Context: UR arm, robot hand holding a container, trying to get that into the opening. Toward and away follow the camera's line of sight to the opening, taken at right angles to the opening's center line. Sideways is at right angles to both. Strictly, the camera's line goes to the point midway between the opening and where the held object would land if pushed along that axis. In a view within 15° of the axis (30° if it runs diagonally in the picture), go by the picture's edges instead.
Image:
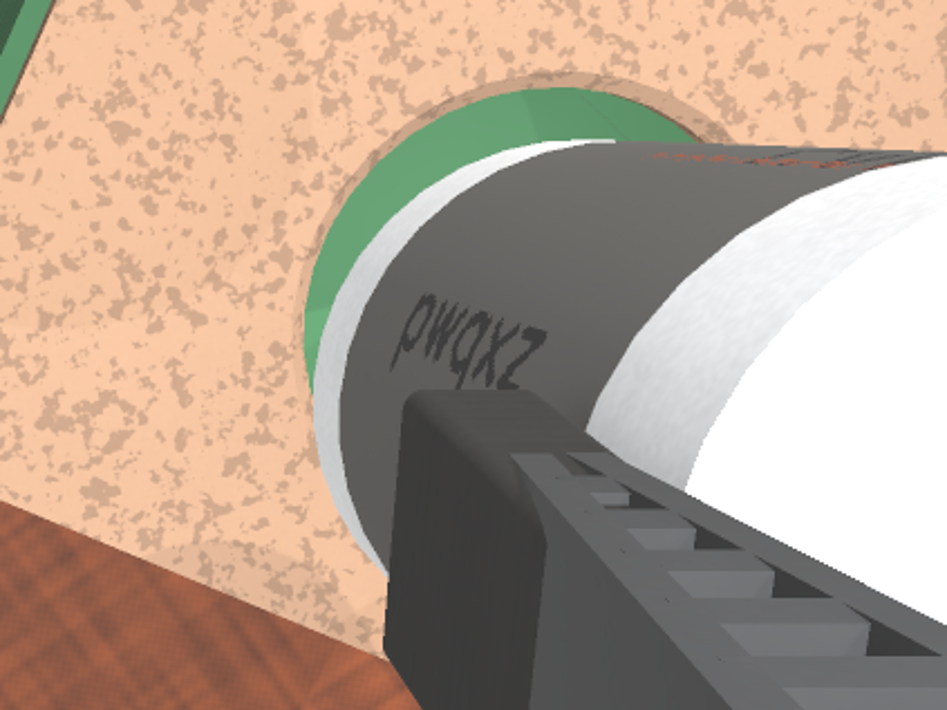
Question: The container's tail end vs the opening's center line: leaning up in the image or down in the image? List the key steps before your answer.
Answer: Leading end at (559, 392)
50 mm back along its center line: (839, 506)
If it were straight, that would be at (835, 564)
The difference has a component of 52.0 px up in the image
At about 13.88 px/mm, that's 52.0 / 13.88 = 3.7 mm
Its tail end leans asin(3.7 / 50) = 4° that way, so its leading end points down in the image
=> Up
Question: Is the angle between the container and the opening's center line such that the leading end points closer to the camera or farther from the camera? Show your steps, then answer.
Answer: If it were straight, the container would be seen about 27° from end-on
It's seen about 24° from end-on
Its tail end leans 27 - 24 = 3° closer to the camera, so its leading end points farther from the camera
=> Farther
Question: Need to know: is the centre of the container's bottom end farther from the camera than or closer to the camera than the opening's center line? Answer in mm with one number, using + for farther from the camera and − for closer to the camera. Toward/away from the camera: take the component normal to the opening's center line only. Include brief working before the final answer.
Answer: Leading end at (559, 392), opening at (544, 326)
Gap along the axis ≈ 34.5 mm
Pushed straight in, it lands at (446, 322)
Its miss has a component of 85.5 px closer to the camera
Scale that way ≈ 7.78 px/mm
Offset = 85.5 / 7.78 = 11.0 mm
=> -11.0
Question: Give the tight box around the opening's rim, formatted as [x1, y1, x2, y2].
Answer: [308, 88, 780, 551]
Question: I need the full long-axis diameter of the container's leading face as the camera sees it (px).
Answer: 473 px
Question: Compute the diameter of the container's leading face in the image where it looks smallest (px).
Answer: 447 px
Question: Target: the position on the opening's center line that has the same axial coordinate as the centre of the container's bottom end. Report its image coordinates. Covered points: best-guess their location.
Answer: (677, 398)
